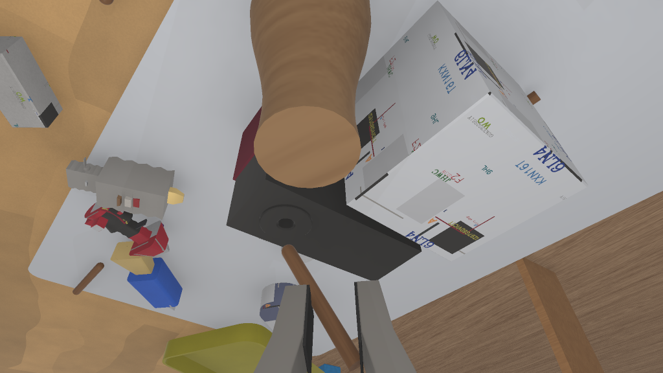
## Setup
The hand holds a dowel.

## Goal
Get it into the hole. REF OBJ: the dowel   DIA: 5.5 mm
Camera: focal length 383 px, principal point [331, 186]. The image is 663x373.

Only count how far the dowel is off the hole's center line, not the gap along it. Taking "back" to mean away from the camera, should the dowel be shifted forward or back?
forward

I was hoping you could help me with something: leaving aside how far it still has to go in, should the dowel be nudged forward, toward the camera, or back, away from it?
forward

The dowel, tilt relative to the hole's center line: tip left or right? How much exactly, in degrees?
27° left

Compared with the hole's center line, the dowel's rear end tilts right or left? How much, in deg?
27° right

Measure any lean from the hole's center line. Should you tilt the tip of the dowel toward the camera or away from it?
toward
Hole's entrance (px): [285, 224]
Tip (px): [285, 246]
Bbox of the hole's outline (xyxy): [277, 219, 294, 229]
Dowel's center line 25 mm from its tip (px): [315, 296]
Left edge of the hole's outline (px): [277, 224]
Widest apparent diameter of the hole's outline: 16 px
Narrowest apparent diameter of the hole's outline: 10 px
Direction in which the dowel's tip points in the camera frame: [-0.49, -0.60, 0.63]
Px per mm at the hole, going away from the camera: 1.5
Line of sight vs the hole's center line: 52°
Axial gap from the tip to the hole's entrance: 0.010 m
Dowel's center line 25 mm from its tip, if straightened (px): [281, 306]
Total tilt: 28°
